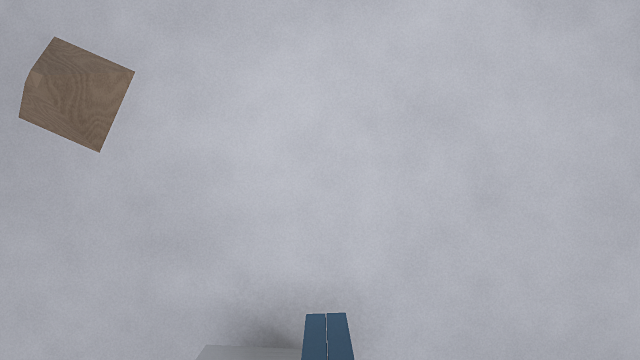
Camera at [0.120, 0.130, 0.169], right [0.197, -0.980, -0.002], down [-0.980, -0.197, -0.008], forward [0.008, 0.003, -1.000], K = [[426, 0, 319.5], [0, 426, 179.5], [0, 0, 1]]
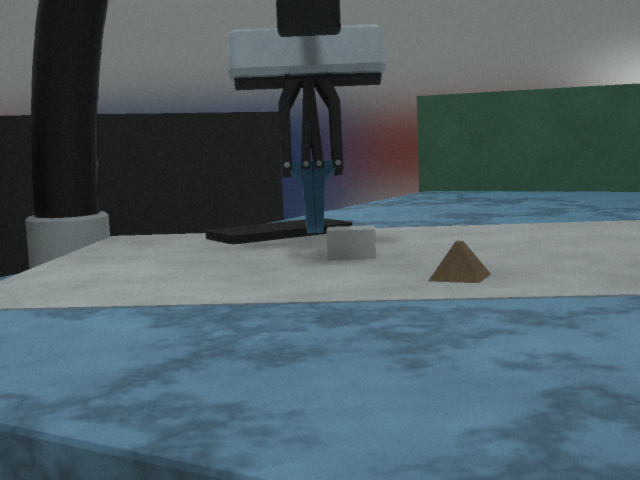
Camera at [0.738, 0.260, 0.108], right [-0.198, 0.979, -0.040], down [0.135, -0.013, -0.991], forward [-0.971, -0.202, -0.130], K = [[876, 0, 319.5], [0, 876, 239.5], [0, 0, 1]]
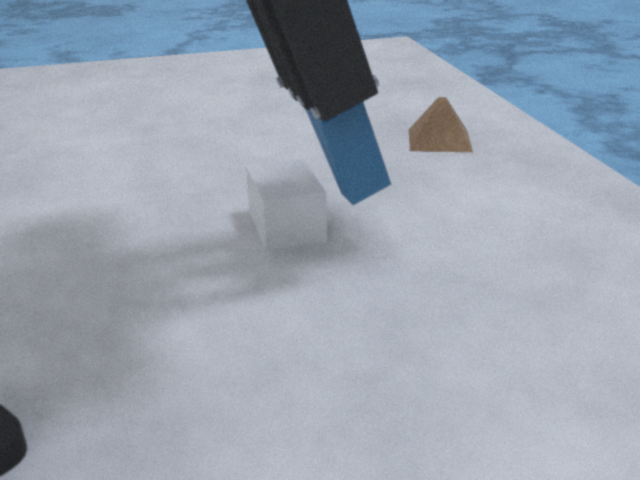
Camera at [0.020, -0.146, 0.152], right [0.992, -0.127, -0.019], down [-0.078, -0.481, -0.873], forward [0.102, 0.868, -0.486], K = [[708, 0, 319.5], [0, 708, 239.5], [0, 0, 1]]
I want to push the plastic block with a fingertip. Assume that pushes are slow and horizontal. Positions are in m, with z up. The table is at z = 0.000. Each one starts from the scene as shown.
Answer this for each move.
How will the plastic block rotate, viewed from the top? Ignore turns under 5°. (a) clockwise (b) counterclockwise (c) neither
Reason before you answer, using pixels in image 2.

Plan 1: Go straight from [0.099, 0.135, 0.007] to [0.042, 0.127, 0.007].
Center of mass: [351, 242]
Path: [331, 260] to [334, 249]
Looking along the push, its line passes 0.014 m left of the center of mass.
Pushing on the left turns it clockwise.
Answer: a

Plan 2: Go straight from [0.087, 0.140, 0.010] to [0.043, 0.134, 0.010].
Center of mass: [351, 242]
Path: [340, 254] to [342, 246]
Looking along the push, its line passes 0.008 m left of the center of mass.
Pushing on the left turns it clockwise.
Answer: a

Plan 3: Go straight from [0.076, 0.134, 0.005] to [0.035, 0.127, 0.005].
Center of mass: [351, 242]
Path: [335, 258] to [336, 250]
Looking along the push, its line passes 0.012 m left of the center of mass.
Pushing on the left turns it clockwise.
Answer: a
